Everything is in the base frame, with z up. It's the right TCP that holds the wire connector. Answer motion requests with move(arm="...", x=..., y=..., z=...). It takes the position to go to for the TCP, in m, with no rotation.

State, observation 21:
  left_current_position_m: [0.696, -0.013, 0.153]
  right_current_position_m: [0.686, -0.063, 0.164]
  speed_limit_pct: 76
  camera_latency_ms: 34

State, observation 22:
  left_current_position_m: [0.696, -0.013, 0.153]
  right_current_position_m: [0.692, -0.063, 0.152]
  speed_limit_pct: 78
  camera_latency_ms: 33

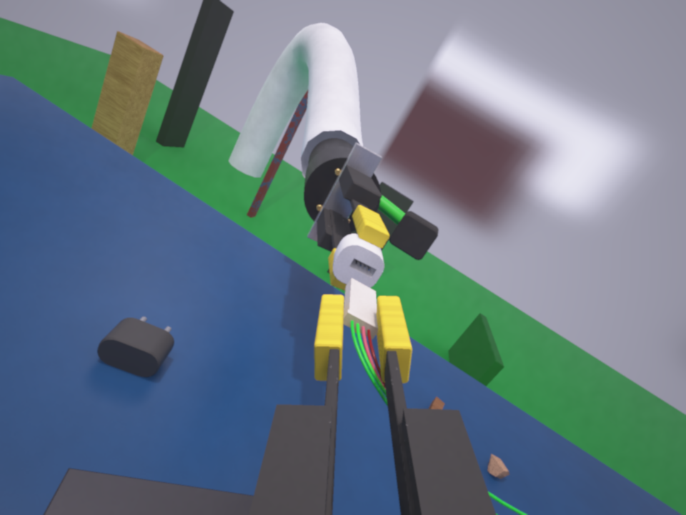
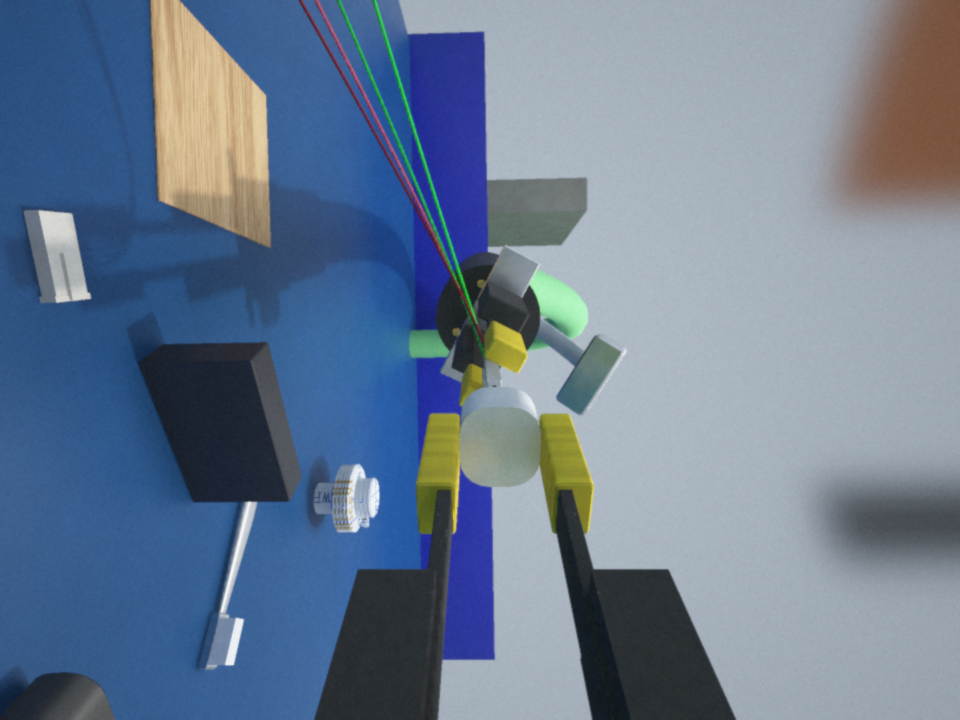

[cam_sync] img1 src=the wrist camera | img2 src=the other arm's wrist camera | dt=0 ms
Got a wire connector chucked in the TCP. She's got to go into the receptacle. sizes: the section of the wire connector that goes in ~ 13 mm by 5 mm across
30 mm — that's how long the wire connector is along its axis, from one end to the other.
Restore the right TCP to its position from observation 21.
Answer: move(arm="right", x=0.686, y=-0.063, z=0.164)
